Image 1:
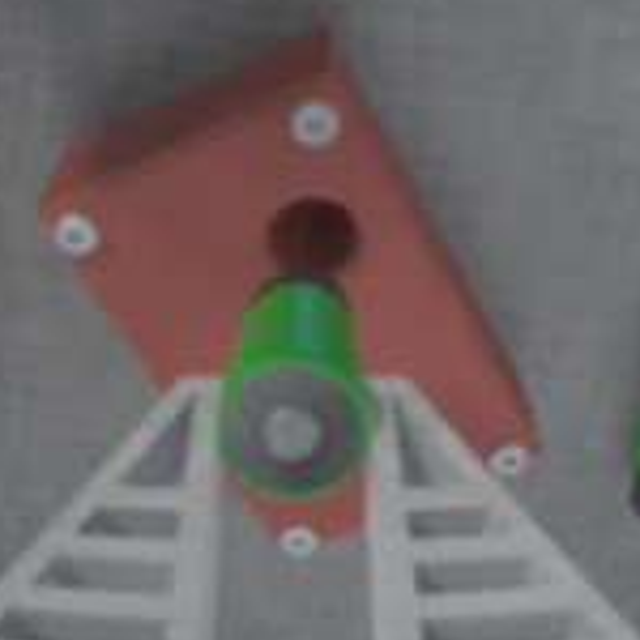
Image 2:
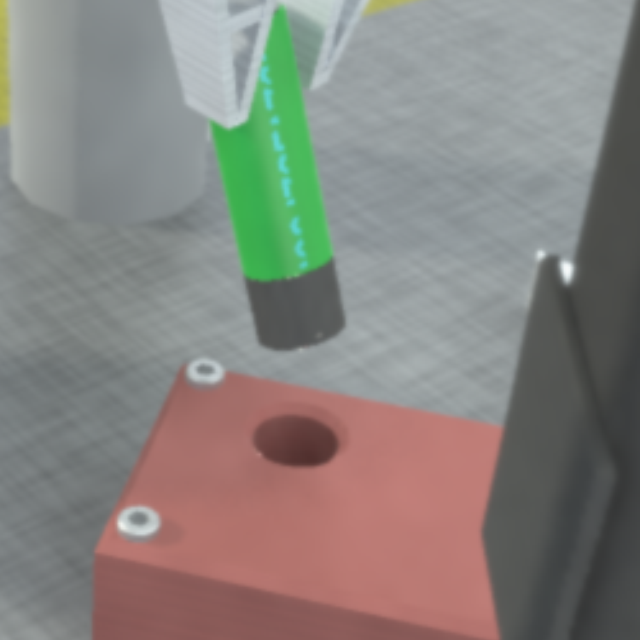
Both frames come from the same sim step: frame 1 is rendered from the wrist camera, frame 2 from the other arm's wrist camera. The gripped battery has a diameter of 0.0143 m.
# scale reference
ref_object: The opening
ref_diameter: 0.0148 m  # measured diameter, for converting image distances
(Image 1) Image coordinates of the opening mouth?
(313,243)
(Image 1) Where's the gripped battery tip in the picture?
(300,318)
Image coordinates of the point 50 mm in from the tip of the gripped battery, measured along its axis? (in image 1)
(291,430)
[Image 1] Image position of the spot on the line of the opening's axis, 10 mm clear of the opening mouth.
(313,276)
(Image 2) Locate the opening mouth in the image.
(296,433)
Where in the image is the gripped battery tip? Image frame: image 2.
(302,333)
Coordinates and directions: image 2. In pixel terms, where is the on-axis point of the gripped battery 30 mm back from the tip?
(264,150)
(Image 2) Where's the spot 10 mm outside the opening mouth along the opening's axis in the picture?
(302,385)
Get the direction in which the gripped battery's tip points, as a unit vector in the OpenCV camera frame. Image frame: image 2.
[0.23, 0.85, 0.47]
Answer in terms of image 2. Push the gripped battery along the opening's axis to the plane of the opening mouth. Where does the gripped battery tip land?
(288,438)
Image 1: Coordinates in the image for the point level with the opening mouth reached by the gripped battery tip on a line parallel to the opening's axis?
(300,243)
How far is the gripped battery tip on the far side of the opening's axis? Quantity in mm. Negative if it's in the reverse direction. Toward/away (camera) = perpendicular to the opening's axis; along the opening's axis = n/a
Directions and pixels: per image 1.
0
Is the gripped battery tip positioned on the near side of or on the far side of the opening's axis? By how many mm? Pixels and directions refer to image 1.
0 mm
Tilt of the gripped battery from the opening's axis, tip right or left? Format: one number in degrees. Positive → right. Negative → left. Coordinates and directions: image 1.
1
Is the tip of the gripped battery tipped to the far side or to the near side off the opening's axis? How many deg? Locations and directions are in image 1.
far side, 21°
